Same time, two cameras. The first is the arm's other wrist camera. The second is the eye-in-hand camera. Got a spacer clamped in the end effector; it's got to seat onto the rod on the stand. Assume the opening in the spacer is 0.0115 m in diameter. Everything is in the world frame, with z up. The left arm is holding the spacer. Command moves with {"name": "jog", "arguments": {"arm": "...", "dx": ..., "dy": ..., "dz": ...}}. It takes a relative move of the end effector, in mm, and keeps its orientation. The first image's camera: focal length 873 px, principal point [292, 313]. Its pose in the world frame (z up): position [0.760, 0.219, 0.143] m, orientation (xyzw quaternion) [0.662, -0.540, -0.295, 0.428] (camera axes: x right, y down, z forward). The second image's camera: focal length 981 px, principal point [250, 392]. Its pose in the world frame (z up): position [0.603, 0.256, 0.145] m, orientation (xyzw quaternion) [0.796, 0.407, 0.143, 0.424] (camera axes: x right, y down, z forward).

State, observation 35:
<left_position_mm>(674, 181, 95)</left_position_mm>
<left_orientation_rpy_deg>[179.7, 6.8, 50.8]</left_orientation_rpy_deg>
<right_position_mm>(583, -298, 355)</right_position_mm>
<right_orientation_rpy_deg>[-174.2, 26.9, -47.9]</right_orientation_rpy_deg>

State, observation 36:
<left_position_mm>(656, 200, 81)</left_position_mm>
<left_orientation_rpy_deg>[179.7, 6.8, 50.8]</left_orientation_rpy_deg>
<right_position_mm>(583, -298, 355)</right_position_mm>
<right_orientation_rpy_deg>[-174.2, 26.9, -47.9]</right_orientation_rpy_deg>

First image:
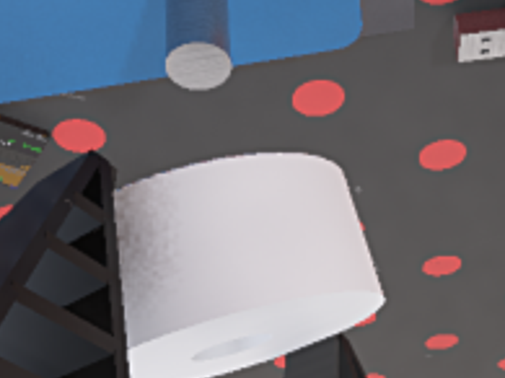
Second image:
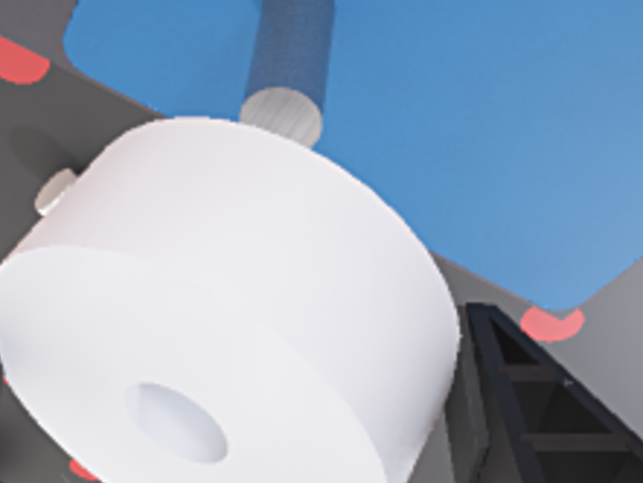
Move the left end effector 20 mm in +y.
{"name": "jog", "arguments": {"arm": "left", "dx": 0, "dy": 20, "dz": 0}}
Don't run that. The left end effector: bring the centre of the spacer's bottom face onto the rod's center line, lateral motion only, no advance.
{"name": "jog", "arguments": {"arm": "left", "dx": 0, "dy": -1, "dz": 0}}
